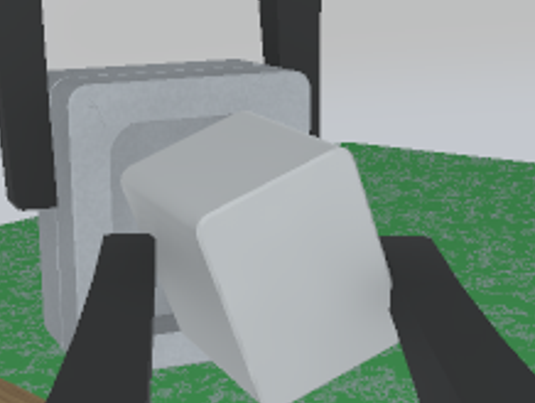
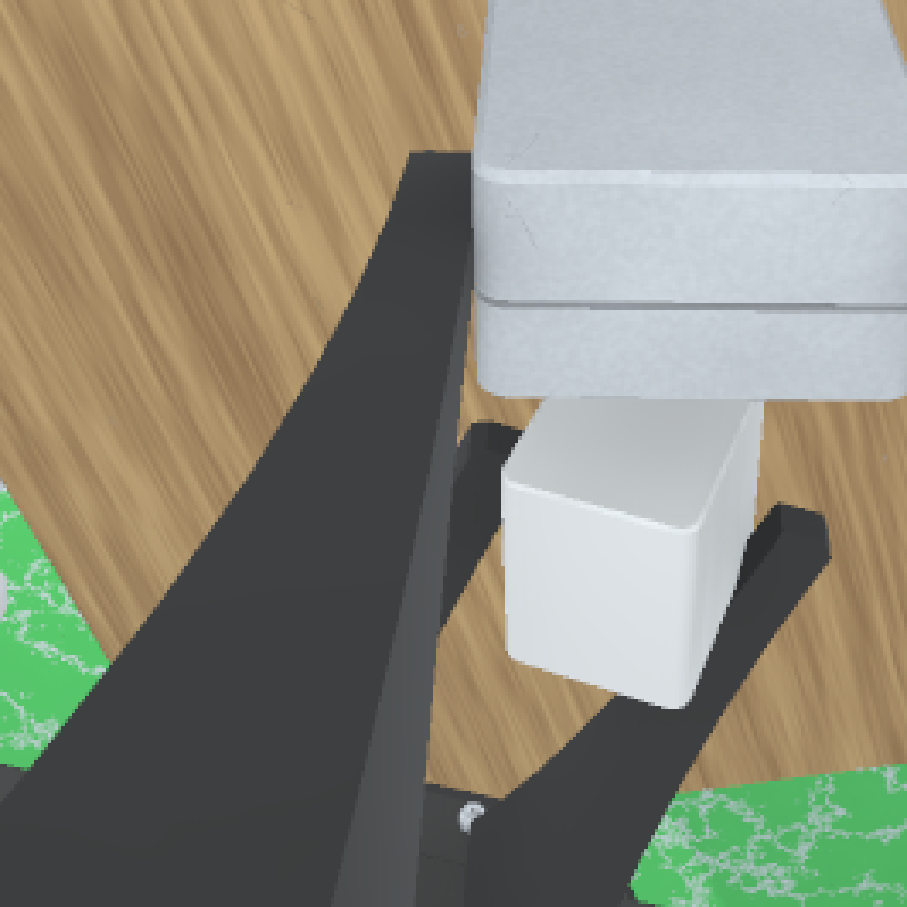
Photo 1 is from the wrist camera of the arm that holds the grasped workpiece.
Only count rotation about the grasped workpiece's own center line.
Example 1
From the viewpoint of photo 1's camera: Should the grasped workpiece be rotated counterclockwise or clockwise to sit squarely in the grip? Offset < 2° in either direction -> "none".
Clockwise
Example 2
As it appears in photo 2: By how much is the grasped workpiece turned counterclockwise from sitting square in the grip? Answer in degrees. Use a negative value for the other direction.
-22
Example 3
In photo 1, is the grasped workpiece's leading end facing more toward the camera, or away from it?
Away
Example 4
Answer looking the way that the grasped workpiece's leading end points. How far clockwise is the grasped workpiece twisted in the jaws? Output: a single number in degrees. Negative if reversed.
-22
